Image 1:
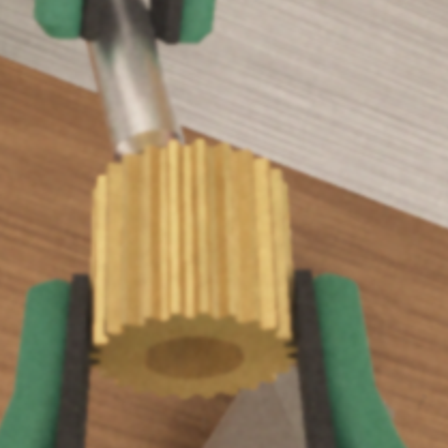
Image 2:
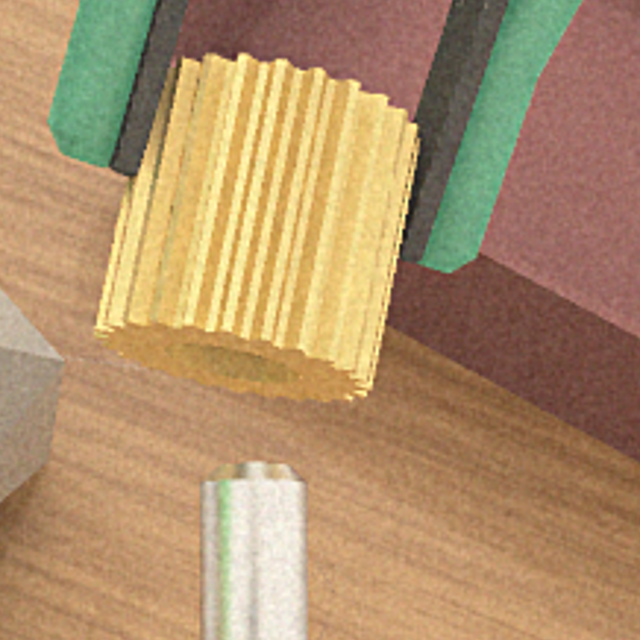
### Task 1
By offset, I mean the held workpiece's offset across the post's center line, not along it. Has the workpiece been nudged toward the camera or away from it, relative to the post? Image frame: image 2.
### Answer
Toward it
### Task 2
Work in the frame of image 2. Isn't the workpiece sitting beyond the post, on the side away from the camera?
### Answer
No
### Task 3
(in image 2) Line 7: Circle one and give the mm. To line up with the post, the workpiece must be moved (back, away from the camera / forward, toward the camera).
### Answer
Back, away from the camera, 4 mm
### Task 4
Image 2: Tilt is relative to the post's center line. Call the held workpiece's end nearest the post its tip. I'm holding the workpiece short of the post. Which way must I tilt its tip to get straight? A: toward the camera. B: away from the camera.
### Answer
B
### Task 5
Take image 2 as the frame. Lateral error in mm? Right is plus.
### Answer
-2 mm
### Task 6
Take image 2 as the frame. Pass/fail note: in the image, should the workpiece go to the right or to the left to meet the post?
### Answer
To the right
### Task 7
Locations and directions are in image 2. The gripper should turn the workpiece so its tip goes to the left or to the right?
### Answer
So the tip goes to the right.
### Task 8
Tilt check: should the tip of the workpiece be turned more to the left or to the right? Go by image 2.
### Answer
right
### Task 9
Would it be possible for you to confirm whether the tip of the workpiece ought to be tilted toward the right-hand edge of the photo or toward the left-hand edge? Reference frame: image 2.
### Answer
It ought to be tilted toward the right-hand edge.
